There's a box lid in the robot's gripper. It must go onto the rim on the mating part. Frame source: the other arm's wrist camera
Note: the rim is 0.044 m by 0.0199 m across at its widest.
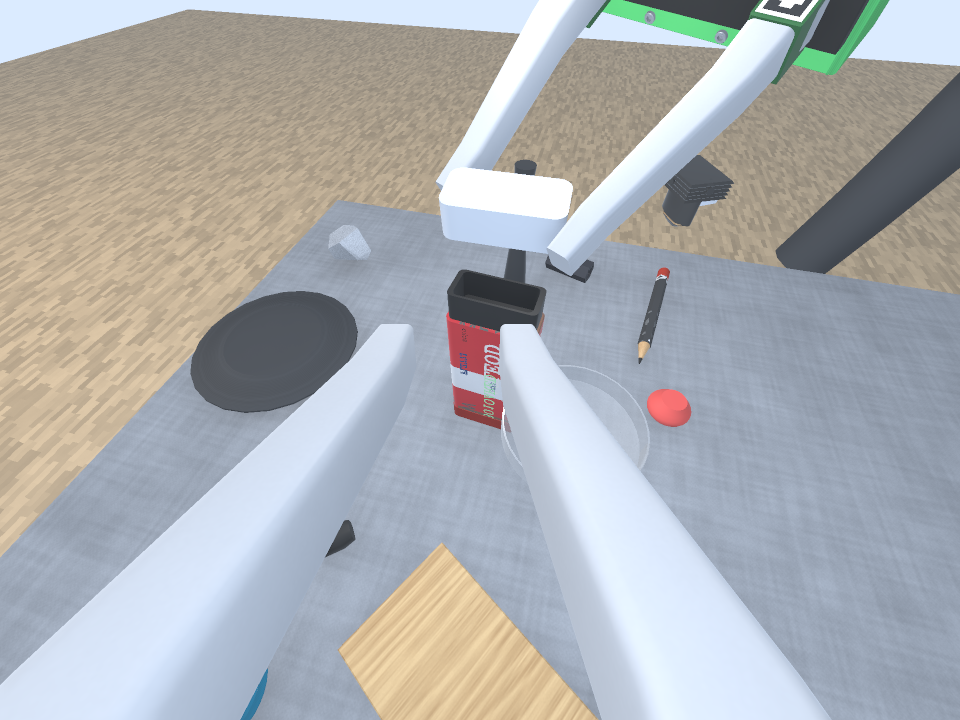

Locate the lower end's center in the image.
(504, 227)

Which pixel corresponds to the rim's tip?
(496, 291)

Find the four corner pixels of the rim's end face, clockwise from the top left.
(460, 268), (547, 288), (537, 316), (445, 293)

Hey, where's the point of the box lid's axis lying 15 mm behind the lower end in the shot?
(506, 194)

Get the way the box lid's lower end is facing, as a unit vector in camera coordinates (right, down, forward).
[0.02, 0.53, 0.85]

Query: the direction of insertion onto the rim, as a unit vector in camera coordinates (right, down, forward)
[-0.01, 0.62, 0.78]

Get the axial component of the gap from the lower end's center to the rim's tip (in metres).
0.030 m

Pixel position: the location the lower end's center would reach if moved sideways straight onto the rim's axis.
(499, 234)

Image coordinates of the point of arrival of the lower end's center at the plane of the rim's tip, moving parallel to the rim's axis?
(501, 283)

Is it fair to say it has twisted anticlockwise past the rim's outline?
Yes

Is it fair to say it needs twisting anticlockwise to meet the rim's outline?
No

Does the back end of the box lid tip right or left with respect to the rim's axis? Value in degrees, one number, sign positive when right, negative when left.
-1.0

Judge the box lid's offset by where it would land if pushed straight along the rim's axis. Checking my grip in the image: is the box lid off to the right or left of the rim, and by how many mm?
Right, 2 mm

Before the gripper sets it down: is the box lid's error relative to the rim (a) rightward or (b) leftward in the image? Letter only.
a

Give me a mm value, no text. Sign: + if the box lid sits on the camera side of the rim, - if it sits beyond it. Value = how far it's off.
-5

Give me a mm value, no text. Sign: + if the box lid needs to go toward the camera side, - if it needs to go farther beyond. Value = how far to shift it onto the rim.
5

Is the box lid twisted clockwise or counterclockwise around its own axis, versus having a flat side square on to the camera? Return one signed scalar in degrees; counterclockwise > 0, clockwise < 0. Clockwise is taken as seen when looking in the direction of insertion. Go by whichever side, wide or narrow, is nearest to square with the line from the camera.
-9.8

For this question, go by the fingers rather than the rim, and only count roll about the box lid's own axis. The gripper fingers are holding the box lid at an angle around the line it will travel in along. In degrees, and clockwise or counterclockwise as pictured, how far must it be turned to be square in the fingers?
30.5 degrees, clockwise

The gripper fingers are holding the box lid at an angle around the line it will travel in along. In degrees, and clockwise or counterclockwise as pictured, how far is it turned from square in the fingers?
30.5 degrees, counterclockwise

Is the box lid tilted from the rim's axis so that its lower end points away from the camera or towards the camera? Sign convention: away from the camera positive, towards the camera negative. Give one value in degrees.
6.4

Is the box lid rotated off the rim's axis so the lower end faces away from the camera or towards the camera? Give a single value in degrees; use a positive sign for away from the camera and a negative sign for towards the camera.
6.4
